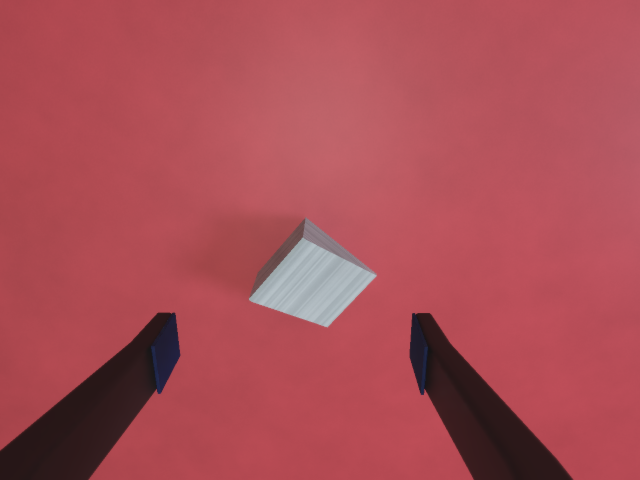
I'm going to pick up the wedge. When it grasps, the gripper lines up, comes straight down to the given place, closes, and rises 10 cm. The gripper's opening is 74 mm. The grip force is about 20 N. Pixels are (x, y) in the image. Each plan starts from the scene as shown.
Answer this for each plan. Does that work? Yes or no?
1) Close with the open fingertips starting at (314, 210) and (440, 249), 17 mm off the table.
No
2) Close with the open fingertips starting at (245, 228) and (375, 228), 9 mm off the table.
No
